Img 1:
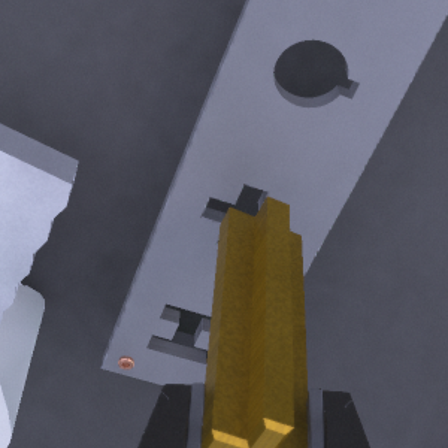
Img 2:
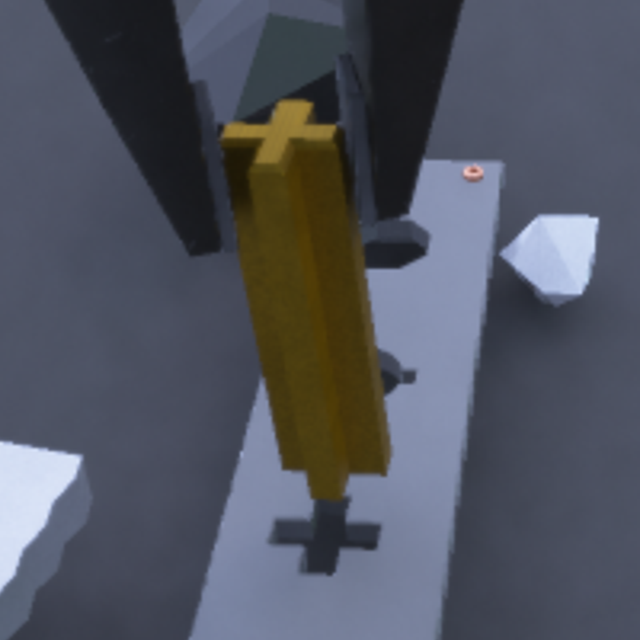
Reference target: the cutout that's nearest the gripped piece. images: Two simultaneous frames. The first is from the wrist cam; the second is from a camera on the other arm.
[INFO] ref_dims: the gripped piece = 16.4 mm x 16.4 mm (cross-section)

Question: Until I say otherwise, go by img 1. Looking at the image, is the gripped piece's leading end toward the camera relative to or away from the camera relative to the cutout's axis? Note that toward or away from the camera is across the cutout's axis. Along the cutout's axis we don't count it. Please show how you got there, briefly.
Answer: Img 1: tip at (261, 227), cutout at (242, 219)
Img 2: tip at (338, 466), cutout at (325, 533)
Let g be the gap along the axis, d the offset away from img 1's camera, and s the offset to the right in img 1
s ≈ 4.0 mm
In img 1 it looks 1.8 mm out along the axis: 0.58 g + 0.82 d - 0.02 s = 1.8
In img 2 it looks 9.9 mm out along the axis: 0.69 g - 0.71 d + 0.11 s = 9.9
Solving: g = 9.3 mm, d = -4.3 mm
Answer: Toward

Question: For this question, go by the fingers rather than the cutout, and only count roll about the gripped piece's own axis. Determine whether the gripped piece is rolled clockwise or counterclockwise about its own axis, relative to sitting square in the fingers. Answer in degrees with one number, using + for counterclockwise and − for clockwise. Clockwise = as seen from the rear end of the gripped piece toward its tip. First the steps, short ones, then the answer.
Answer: Across its tip, its midline runs from (229, 215) to (292, 240)
Square in the fingers, that would run from (226, 225) to (295, 229)
So it's rolled about 22° clockwise
Answer: -22

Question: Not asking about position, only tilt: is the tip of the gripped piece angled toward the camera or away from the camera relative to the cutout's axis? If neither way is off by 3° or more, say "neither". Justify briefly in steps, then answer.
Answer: Tip at (261, 227)
50 mm back along its center line: (256, 406)
If it were straight, that would be at (268, 409)
The difference has a component of 3.2 px toward the camera
At about 4.1 px/mm, that's 3.2 / 4.1 = 0.8 mm
Its rear end leans asin(0.8 / 50) = 1° that way, so its tip points away from the camera
Answer: neither

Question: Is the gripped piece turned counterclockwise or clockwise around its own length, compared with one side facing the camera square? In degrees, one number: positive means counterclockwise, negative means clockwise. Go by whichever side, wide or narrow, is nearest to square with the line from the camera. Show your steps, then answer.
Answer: Across its tip, its midline runs from (229, 215) to (292, 240)
Square to the camera, that would run from (226, 226) to (295, 228)
So it's rolled about 24° clockwise
Answer: -24
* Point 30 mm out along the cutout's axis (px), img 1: (243, 309)
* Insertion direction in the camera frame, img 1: [0.02, -0.62, 0.78]
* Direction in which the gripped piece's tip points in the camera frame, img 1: [0.06, -0.61, 0.79]
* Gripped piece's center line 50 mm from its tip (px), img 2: (291, 199)
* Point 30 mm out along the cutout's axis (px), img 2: (306, 389)
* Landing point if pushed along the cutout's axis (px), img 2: (343, 508)
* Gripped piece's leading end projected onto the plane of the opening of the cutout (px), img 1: (260, 202)

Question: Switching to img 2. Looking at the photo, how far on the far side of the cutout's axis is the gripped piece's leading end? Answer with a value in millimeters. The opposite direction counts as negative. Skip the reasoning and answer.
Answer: +4.9

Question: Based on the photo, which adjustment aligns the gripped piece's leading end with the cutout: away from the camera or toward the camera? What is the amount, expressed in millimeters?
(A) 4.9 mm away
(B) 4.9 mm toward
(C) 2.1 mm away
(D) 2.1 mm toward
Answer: B
